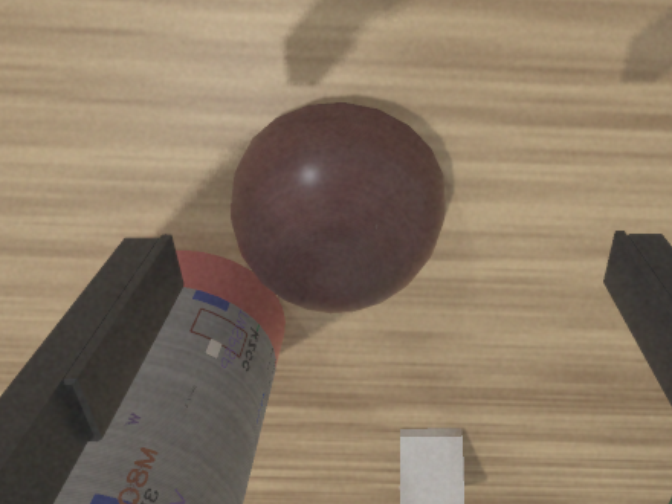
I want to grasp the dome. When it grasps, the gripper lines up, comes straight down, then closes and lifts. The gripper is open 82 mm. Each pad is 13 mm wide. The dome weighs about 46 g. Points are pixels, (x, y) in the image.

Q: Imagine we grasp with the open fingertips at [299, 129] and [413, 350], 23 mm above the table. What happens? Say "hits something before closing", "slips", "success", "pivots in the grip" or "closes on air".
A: slips
